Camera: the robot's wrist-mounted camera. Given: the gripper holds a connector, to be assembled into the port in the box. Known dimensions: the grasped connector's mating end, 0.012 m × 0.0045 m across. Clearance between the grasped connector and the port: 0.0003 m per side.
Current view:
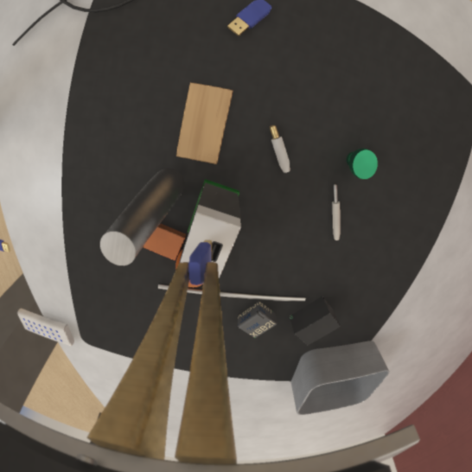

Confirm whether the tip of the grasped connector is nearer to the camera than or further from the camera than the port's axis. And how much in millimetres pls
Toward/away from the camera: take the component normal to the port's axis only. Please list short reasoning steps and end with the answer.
Leading end at (208, 249), port at (214, 251)
Gap along the axis ≈ 2.5 mm
Pushed straight in, it lands at (208, 247)
Its miss has a component of 3.9 px nearer to the camera
Scale that way ≈ 1.36 px/mm
Offset = 3.9 / 1.36 = 2.9 mm
Final answer: 2.9 mm nearer
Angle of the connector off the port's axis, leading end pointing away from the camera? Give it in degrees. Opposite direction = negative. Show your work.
Leading end at (208, 249)
30 mm back along its center line: (198, 266)
If it were straight, that would be at (204, 278)
The difference has a component of 9.9 px nearer to the camera
At about 1.57 px/mm, that's 9.9 / 1.57 = 6.3 mm
Its tail end leans asin(6.3 / 30) = 12° that way, so its leading end points further from the camera
Final answer: +12
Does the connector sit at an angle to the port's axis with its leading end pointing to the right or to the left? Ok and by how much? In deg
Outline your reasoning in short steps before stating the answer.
Leading end at (208, 249)
30 mm back along its center line: (198, 266)
If it were straight, that would be at (204, 278)
The difference has a component of 7.0 px to the left
At about 1.96 px/mm, that's 7.0 / 1.96 = 3.6 mm
Its tail end leans asin(3.6 / 30) = 7° that way, so its leading end points to the right
Final answer: 7 degrees right
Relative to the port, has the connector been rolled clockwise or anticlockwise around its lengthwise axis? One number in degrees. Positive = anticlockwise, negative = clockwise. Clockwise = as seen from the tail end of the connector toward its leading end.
+21
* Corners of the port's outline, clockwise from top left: (213, 242), (221, 244), (215, 260), (207, 258)
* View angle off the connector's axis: 20 degrees
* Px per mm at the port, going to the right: 1.6
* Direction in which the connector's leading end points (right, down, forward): [0.09, -0.19, 0.98]
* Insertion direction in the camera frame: [0.00, -0.41, 0.91]
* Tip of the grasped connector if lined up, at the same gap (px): (214, 253)
